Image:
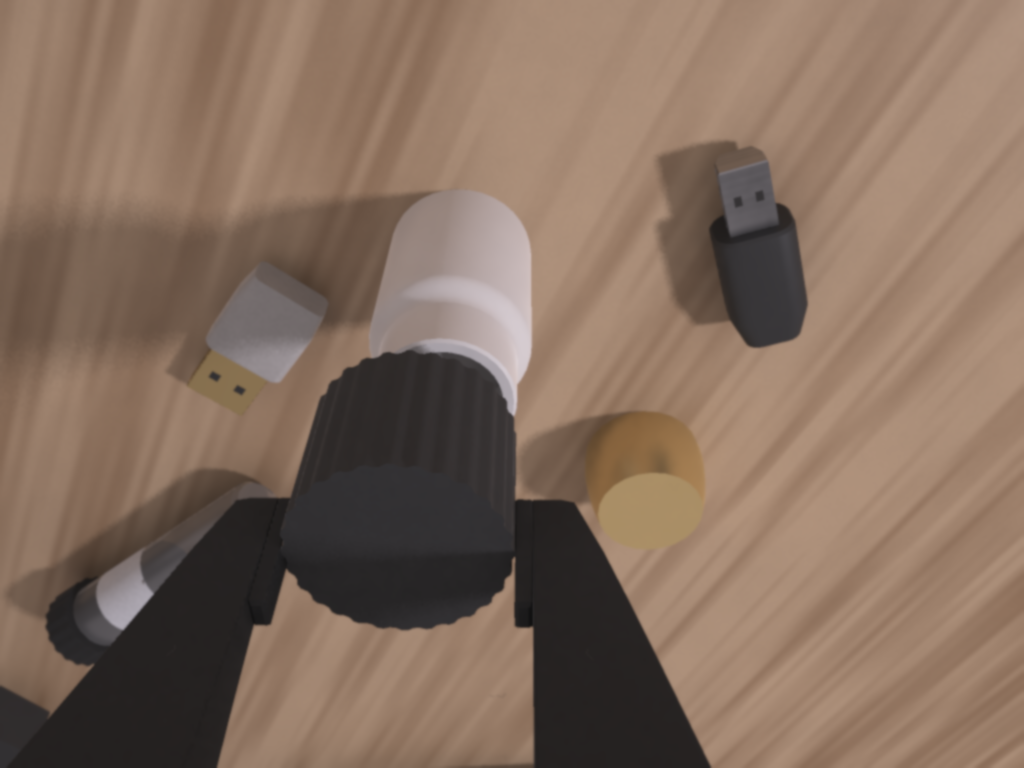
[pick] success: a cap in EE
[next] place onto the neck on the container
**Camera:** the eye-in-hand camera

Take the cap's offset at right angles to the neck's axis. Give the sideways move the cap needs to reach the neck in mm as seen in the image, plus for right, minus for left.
+3.3 mm

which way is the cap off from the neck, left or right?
left

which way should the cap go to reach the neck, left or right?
right
